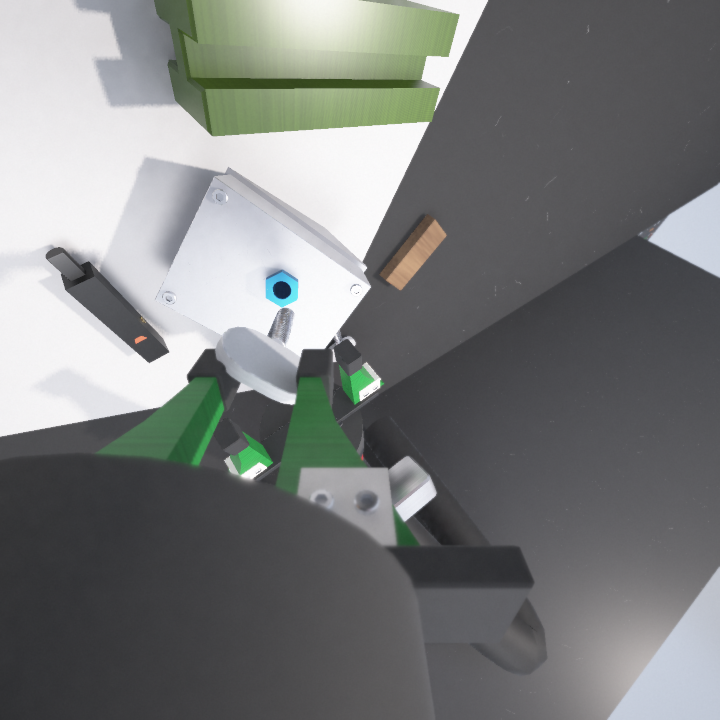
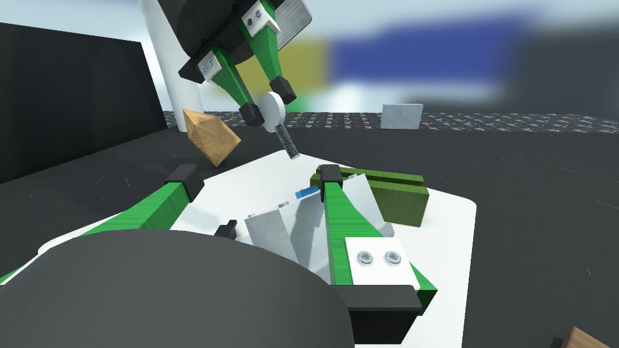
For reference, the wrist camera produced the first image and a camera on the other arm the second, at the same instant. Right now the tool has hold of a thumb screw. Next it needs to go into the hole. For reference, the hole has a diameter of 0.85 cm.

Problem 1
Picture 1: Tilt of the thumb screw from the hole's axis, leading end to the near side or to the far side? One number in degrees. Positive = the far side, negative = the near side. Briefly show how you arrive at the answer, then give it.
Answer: If it were straight, the thumb screw would be seen about 22° from end-on
It's seen about 27° from end-on
Its rear end leans 27 - 22 = 5° to the far side, so its leading end points to the near side
Answer: -5

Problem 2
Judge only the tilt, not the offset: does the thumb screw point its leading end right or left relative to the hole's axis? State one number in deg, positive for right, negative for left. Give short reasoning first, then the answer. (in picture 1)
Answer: Leading end at (286, 315)
30 mm back along its center line: (272, 351)
If it were straight, that would be at (282, 348)
The difference has a component of 8.6 px left
At about 2.94 px/mm, that's 8.6 / 2.94 = 2.9 mm
Its rear end leans asin(2.9 / 30) = 6° that way, so its leading end points right
Answer: 6

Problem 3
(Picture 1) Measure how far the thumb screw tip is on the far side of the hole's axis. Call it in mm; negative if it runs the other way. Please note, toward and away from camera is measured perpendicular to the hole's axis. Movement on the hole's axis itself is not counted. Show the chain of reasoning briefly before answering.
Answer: Picture 1: leading end at (286, 315), hole at (281, 290)
Picture 2: leading end at (295, 157), hole at (305, 188)
Let g be the gap along the axis, d the offset away from picture 1's camera, and s the offset to the right in picture 1
s ≈ 3.7 mm
In picture 1 it looks 9.8 mm out along the axis: 0.31 g + 0.95 d - 0.03 s = 9.8
In picture 2 it looks 23.8 mm out along the axis: 1.0 g + 0.01 d + 0.01 s = 23.8
Solving: g = 23.7 mm, d = 2.7 mm
Answer: 2.7

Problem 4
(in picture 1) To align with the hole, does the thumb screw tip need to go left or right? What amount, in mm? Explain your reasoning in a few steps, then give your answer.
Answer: Leading end at (286, 315), hole at (281, 290)
Gap along the axis ≈ 23.7 mm
Pushed straight in, it lands at (288, 297)
Its miss has a component of 7.8 px right
Scale that way ≈ 2.14 px/mm
Offset = 7.8 / 2.14 = 3.6 mm
Answer: 3.6 mm left
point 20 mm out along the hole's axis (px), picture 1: (279, 305)
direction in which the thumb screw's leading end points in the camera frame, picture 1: [0.00, -0.54, 0.84]
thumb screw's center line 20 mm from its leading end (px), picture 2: (282, 134)
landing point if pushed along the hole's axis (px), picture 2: (307, 187)
